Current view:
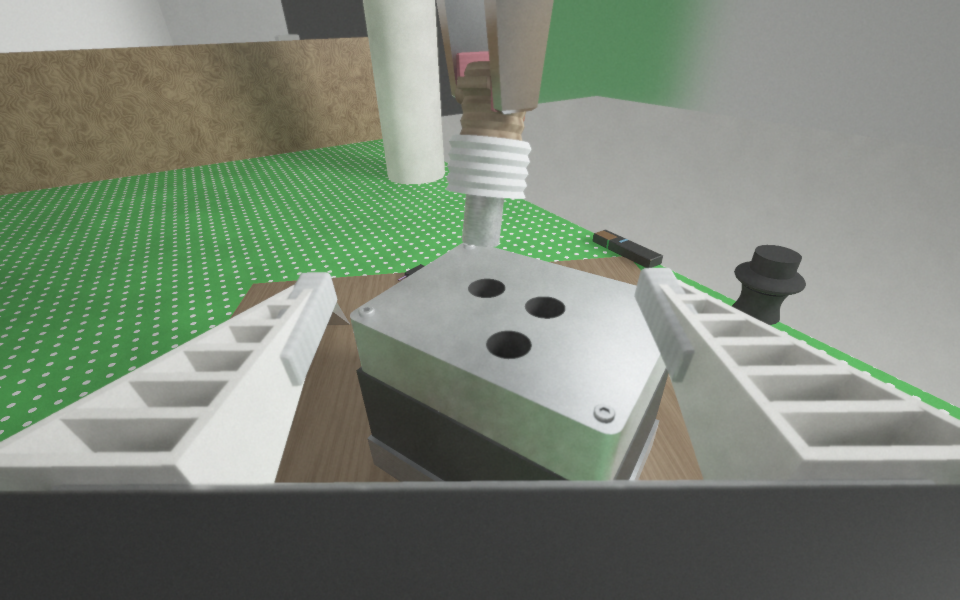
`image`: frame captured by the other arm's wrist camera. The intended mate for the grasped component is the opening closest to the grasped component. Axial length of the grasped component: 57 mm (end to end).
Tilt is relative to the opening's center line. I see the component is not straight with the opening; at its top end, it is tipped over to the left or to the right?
It is tipped to the right.

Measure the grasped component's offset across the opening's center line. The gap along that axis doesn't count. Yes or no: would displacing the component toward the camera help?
No

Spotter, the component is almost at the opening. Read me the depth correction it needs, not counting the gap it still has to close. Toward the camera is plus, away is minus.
-2.3 mm

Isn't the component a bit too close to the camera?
Yes

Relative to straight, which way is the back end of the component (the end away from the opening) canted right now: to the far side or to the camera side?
Far side

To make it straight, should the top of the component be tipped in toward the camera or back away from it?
It should be tipped 15 degrees in toward the camera.

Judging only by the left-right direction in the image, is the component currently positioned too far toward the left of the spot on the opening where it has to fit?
Yes
